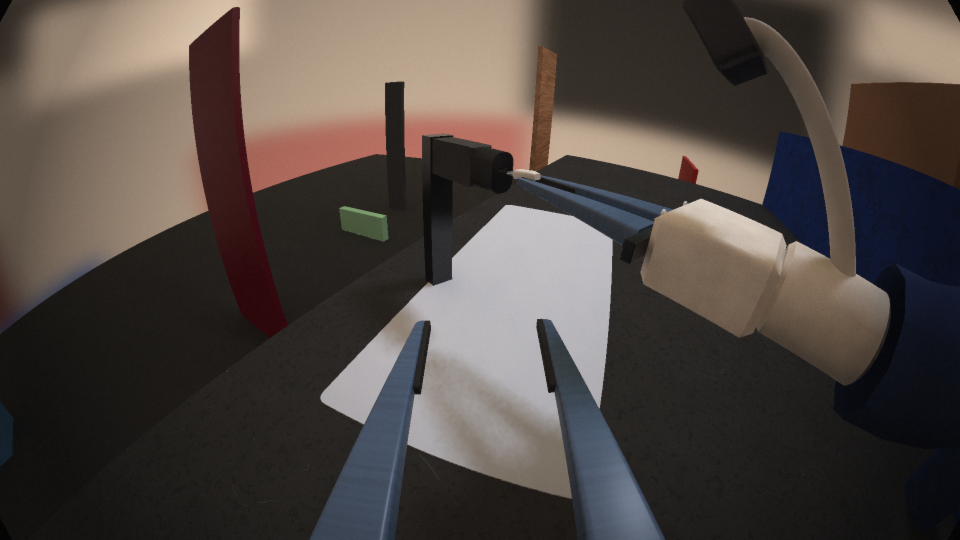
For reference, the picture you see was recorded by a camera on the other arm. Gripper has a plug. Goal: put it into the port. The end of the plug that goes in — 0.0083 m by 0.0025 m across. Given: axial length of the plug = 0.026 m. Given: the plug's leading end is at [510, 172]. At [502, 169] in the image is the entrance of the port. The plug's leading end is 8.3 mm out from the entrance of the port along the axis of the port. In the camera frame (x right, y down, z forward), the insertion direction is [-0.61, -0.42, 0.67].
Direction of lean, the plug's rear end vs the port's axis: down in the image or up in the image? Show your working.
Leading end at [510, 172]
20 mm back along its center line: [530, 175]
If it were straight, that would be at [528, 178]
The difference has a component of 3.6 px up in the image
At about 1.38 px/mm, that's 3.6 / 1.38 = 2.6 mm
Its rear end leans asin(2.6 / 20) = 7° that way, so its leading end points down in the image
Answer: up
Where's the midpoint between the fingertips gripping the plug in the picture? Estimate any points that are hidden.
[527, 179]
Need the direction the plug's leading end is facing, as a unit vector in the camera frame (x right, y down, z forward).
[-0.68, -0.29, 0.67]
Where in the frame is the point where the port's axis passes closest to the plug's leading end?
[509, 171]
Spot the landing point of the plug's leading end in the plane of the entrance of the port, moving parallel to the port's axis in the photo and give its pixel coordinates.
[502, 170]
